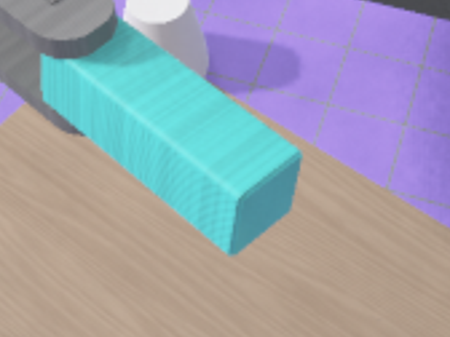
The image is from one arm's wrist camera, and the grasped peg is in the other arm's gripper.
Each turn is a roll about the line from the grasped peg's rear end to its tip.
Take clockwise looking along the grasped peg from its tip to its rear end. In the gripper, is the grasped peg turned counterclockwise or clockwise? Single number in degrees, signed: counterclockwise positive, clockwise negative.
-10
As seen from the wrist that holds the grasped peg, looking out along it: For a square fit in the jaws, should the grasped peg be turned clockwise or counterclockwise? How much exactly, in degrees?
10 deg clockwise
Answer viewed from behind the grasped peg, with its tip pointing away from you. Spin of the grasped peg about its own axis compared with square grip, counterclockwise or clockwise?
Counterclockwise
